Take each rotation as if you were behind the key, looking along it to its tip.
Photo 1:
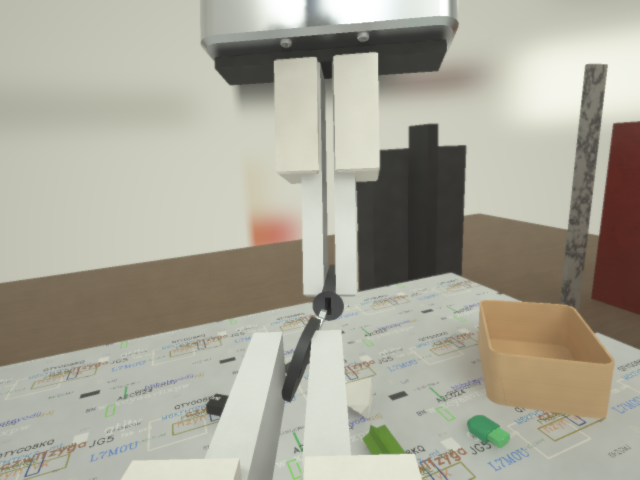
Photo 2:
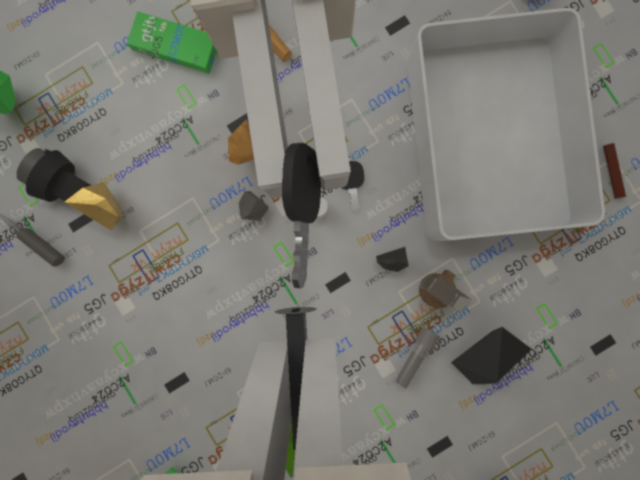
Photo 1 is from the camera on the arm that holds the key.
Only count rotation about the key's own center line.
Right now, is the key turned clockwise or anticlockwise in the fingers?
clockwise
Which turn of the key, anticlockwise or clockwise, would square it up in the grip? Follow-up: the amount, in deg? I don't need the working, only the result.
anticlockwise, 19°
